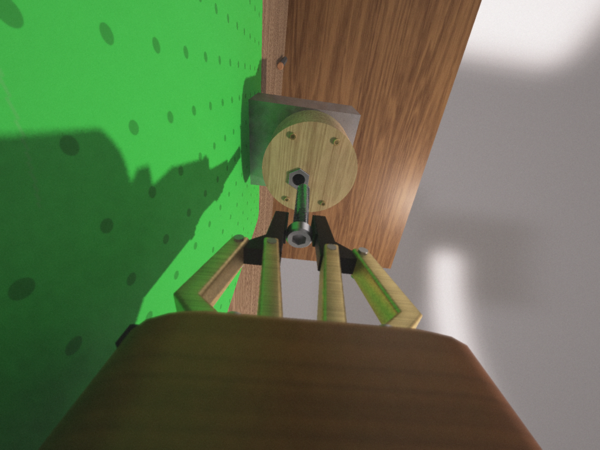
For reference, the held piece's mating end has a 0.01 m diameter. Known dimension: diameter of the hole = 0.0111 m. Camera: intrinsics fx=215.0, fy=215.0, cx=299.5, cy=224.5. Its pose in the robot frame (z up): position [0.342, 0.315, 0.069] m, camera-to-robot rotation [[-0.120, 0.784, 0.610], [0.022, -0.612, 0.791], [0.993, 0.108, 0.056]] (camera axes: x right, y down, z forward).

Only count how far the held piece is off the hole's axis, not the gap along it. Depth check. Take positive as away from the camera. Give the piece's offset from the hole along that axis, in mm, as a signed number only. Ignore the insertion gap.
-2.3
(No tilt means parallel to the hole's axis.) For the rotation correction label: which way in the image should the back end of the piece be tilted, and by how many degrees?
Right, 1.9°
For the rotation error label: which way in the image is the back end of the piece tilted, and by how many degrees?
Left, 1.9°
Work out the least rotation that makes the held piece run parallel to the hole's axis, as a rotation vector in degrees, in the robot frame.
[-2, 0, -1]
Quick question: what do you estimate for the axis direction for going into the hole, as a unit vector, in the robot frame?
[0.00, 1.00, 0.00]
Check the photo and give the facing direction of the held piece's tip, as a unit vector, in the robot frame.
[-0.02, 1.00, 0.03]
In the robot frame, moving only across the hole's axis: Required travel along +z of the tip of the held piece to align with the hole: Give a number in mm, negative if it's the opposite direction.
-4.2
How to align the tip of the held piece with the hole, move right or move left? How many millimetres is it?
4.4 mm left
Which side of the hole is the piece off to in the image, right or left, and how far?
Right, 4.4 mm
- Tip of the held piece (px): (303, 188)
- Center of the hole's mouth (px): (298, 179)
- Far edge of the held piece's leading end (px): (303, 194)
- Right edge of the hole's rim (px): (304, 180)
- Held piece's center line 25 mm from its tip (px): (301, 206)
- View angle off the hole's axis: 25.9°
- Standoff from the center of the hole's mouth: 20.4 mm
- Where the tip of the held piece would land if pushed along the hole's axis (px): (303, 177)
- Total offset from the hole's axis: 5.0 mm
